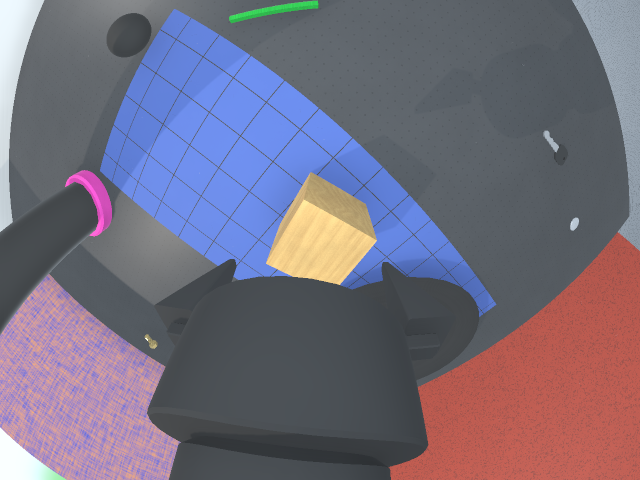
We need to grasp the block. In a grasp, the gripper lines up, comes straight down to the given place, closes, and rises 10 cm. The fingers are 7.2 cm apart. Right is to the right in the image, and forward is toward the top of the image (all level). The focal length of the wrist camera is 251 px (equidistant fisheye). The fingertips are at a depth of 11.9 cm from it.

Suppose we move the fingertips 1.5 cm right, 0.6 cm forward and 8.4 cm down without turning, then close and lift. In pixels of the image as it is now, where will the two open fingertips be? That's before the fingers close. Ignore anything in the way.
(288, 191) and (382, 192)

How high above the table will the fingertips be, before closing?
3.9 cm

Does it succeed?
No

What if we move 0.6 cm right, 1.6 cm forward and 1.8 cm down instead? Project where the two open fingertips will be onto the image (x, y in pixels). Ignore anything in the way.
(251, 217) and (390, 219)

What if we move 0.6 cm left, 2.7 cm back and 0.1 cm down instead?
(235, 298) and (363, 303)

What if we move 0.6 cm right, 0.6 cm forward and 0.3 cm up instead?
(243, 256) and (397, 258)

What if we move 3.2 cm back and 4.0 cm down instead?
(261, 265) and (365, 267)
